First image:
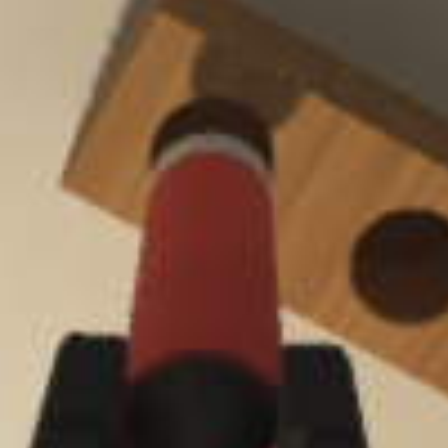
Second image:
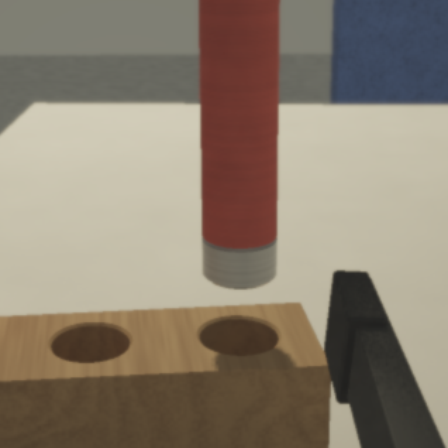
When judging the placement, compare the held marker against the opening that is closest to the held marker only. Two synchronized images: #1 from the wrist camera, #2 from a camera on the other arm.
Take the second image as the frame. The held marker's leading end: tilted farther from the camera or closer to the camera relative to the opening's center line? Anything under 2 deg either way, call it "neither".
neither
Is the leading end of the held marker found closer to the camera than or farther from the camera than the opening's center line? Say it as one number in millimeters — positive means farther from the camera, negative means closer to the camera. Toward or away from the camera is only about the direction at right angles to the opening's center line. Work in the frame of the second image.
0.1
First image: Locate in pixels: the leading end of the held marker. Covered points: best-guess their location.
(210, 189)
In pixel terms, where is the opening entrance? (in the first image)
(212, 157)
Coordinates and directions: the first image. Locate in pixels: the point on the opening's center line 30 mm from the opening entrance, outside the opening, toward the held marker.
(210, 221)
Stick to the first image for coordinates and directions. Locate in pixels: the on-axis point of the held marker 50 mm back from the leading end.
(205, 323)
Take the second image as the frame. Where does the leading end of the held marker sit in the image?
(239, 275)
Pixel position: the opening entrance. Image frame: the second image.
(238, 334)
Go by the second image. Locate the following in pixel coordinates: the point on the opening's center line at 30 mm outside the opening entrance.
(238, 219)
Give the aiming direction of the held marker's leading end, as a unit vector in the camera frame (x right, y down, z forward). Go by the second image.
[0.04, 0.96, 0.28]
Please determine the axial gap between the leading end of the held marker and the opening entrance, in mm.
15.6 mm
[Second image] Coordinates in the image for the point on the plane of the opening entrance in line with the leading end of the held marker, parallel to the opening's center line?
(239, 334)
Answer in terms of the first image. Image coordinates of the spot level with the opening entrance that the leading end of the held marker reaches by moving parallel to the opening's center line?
(211, 157)
